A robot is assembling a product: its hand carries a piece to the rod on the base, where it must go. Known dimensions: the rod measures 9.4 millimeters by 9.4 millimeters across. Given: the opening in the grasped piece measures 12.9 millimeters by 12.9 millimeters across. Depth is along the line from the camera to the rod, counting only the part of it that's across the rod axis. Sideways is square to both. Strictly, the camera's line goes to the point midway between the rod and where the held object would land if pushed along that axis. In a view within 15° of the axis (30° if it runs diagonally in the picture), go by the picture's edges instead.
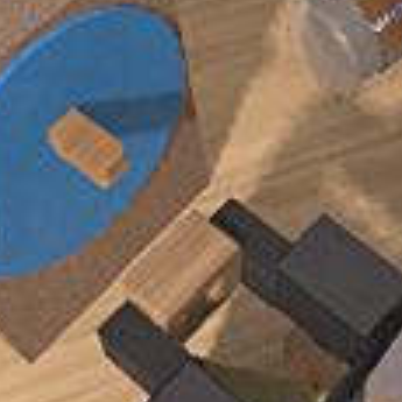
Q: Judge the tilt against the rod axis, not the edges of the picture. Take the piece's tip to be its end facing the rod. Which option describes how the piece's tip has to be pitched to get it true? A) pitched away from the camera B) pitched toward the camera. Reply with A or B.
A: A

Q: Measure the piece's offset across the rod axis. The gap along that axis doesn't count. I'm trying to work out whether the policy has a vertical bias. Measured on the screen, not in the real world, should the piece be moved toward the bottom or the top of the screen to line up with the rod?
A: Top

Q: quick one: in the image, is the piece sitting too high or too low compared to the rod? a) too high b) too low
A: b

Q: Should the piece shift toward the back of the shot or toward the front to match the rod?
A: Toward the front

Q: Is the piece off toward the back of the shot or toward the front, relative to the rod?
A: Toward the back

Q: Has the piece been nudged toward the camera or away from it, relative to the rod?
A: Away from it
